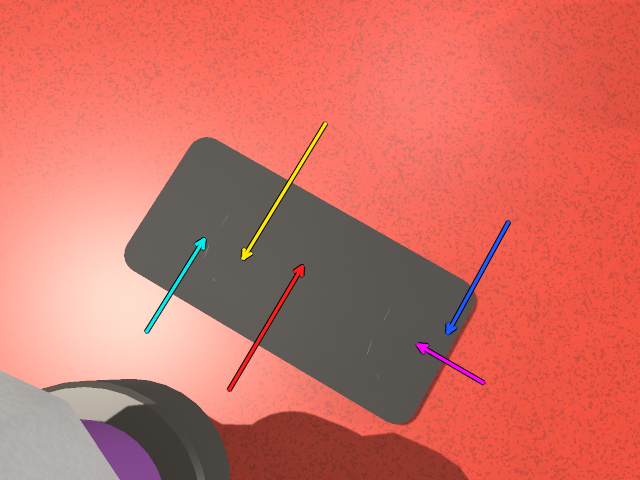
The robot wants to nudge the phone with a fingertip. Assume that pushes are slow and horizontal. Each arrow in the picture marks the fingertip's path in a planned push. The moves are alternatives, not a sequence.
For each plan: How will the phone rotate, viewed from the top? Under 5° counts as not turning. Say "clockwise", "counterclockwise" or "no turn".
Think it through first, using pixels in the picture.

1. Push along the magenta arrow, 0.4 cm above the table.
Center of mass: [298, 276]
Path: [483, 382] to [418, 344]
Looking along the push, its line passes 0.1 cm right of the center of mass.
That leaves almost no lever to turn it.
Answer: no turn

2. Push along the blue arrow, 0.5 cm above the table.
Center of mass: [298, 276]
Path: [508, 222] to [447, 332]
Looking along the push, its line passes 7.2 cm left of the center of mass.
Pushing on the left turns it clockwise.
Answer: clockwise
